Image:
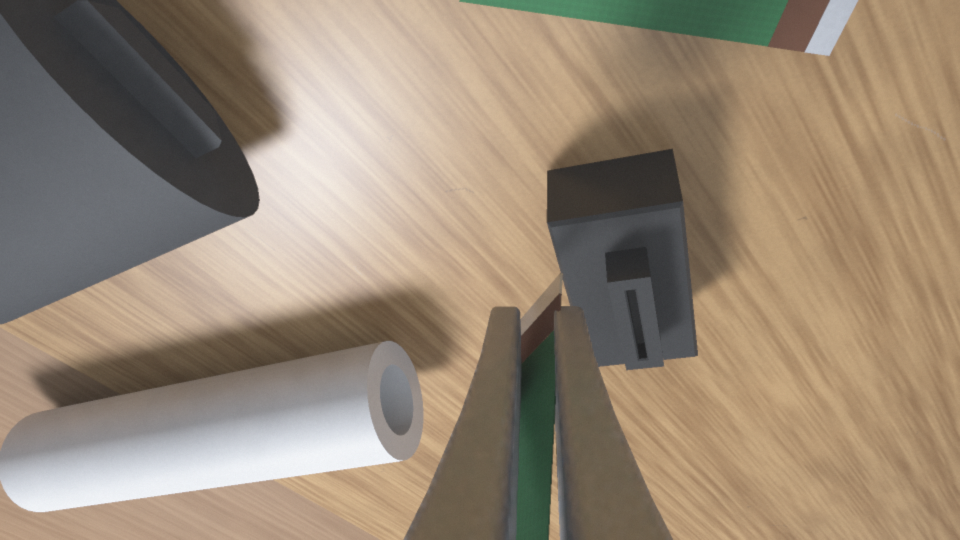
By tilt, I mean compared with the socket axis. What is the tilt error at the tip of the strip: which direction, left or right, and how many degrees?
Right, 3.2°
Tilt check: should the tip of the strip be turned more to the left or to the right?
left
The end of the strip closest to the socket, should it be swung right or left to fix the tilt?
It should be swung left.
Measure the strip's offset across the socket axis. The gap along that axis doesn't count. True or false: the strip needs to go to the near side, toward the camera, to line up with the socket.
False
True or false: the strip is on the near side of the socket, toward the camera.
True
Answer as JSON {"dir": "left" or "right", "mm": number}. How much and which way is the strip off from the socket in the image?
{"dir": "left", "mm": 17}
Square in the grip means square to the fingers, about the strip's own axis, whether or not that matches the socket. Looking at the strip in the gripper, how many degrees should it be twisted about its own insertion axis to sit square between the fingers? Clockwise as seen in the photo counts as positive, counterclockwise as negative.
-25.3°
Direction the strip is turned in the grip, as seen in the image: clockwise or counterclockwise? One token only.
clockwise
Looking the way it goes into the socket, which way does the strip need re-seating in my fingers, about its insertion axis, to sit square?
Counterclockwise
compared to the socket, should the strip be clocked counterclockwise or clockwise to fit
counterclockwise
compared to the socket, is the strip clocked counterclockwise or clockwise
clockwise
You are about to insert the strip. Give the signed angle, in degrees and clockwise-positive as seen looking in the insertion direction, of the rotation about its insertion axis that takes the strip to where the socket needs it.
-37.8°
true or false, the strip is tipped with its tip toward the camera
true
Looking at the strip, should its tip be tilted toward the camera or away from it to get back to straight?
away
